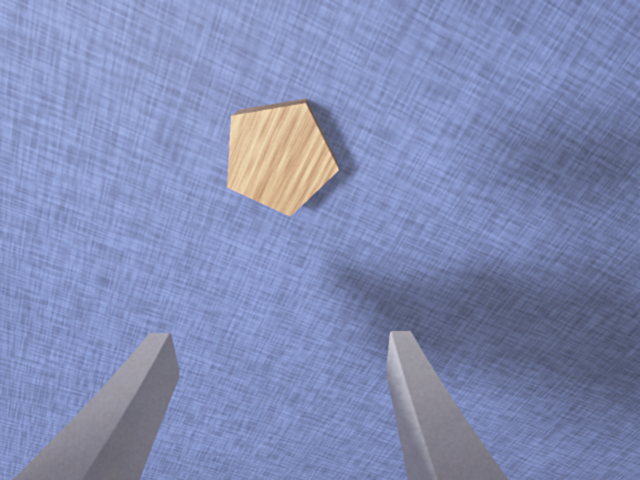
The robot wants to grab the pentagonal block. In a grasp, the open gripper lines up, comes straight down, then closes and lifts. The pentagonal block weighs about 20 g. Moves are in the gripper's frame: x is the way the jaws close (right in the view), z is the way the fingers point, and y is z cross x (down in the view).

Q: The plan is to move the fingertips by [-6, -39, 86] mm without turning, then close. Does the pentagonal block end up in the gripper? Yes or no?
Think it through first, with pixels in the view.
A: Open fingertips: [211, 151] and [349, 150]
Their height above the table: 11 mm
Way in: clear.
The fingers overlap it by 9 mm from their tips.
Width at the pads: 48 mm
Once gripped, the pads press on it about 5° from head-on.
Weight: about 20 g
Center of mass: [280, 155], 2 mm horizontally from the middle of where it's gripped
The pads can hold that.
Answer: Yes
